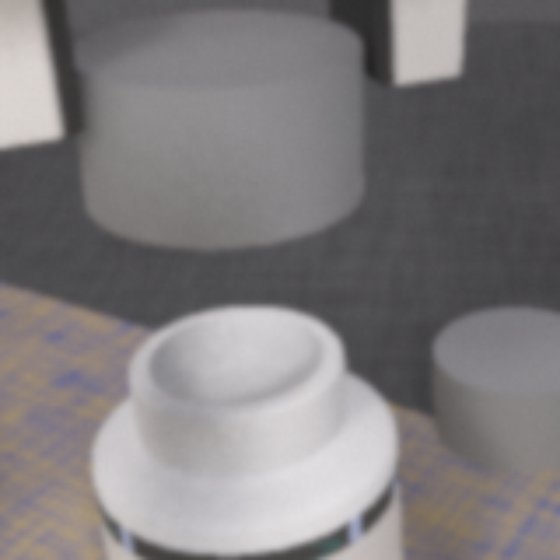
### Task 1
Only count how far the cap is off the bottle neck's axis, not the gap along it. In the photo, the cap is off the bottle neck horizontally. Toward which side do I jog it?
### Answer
The left side
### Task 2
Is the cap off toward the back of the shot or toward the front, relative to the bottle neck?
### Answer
Toward the front
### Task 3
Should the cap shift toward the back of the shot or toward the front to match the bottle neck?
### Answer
Toward the back
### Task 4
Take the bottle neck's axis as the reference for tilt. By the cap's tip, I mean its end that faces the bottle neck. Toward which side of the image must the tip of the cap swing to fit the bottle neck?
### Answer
Right
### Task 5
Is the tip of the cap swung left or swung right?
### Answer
It's swung left.
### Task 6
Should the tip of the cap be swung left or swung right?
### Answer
It should be swung right.
